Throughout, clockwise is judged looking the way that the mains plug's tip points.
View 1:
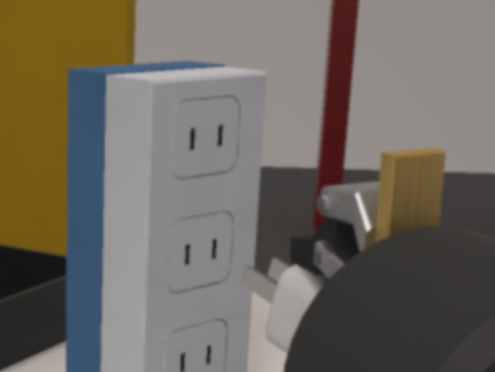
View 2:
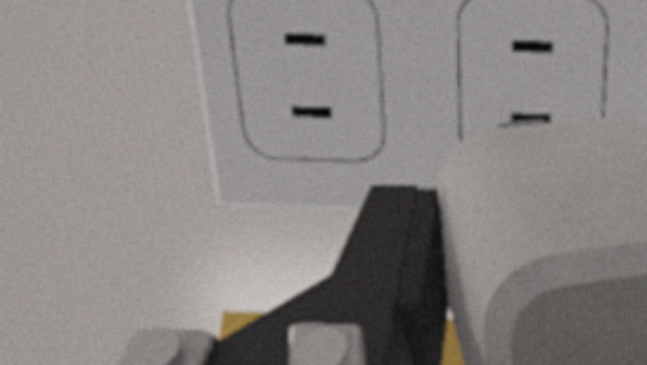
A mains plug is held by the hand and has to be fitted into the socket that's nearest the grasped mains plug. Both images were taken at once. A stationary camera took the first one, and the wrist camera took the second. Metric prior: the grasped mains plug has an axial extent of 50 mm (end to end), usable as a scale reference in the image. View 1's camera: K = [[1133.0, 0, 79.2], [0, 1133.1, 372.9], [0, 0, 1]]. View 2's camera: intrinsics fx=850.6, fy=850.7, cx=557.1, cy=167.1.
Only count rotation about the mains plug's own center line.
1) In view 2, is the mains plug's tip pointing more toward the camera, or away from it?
Away
